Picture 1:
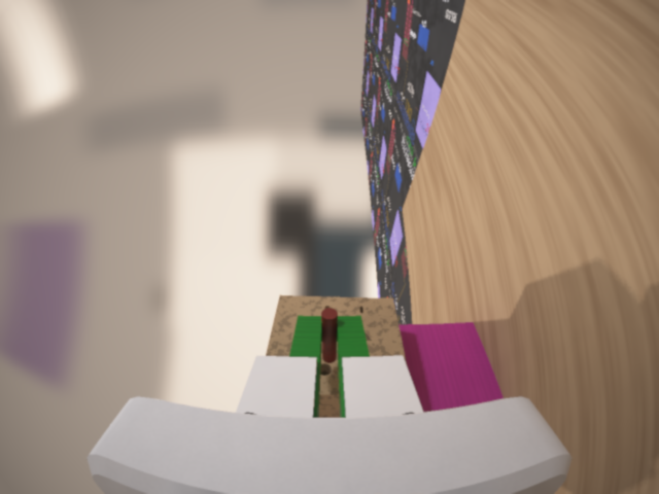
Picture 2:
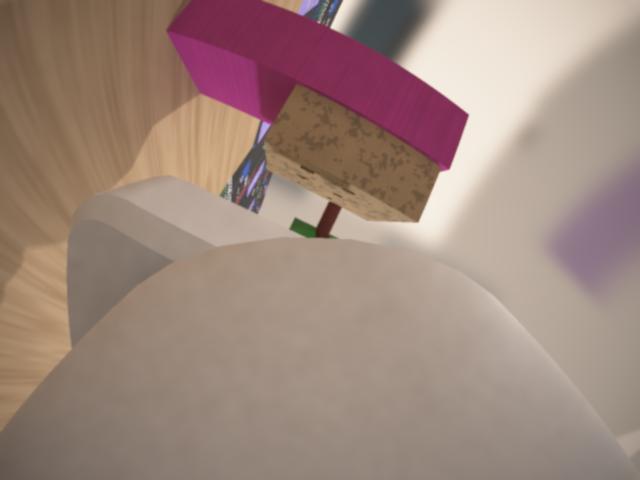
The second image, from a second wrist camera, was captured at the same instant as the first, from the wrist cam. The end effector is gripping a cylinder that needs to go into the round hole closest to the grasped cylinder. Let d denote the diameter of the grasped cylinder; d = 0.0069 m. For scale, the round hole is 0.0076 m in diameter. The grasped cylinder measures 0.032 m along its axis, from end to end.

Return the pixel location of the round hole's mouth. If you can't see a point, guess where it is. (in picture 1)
[324, 369]
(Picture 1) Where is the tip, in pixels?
[329, 357]
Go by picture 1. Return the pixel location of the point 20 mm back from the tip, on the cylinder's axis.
[329, 331]
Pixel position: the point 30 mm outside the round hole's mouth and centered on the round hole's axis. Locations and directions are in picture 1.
[324, 331]
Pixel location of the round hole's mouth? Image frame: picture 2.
[348, 191]
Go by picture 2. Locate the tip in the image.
[335, 204]
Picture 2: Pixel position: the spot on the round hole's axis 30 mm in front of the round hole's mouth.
[319, 249]
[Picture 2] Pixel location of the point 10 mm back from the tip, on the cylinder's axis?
[326, 223]
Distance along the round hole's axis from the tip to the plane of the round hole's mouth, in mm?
8.1 mm
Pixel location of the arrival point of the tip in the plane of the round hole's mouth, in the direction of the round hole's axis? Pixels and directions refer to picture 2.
[342, 189]
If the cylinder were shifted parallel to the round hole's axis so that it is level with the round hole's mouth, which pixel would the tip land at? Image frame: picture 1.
[329, 366]
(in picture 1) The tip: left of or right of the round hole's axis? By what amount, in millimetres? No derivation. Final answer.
2.4 mm right
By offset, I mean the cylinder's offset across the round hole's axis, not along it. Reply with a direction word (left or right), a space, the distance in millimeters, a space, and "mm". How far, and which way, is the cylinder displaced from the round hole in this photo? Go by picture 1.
right 2.4 mm
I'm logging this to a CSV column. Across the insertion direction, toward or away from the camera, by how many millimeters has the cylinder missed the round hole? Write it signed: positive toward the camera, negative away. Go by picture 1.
-1.7
